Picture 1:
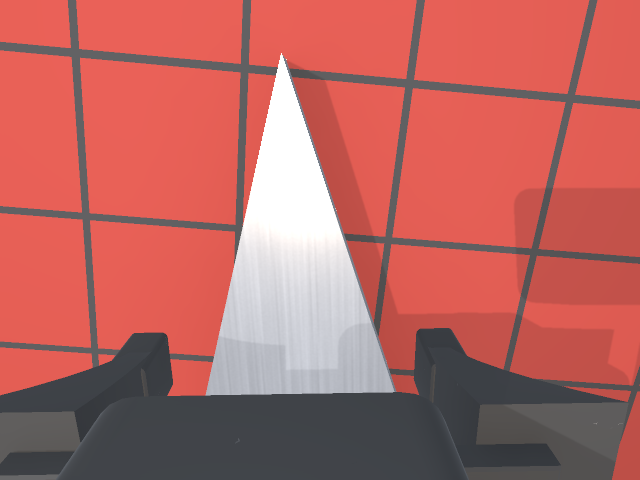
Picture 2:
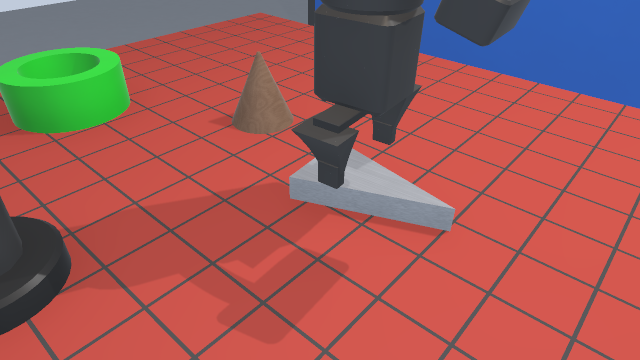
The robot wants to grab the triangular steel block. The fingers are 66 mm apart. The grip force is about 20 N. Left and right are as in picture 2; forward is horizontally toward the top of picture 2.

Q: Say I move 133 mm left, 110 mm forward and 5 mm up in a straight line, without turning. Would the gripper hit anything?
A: Yes.
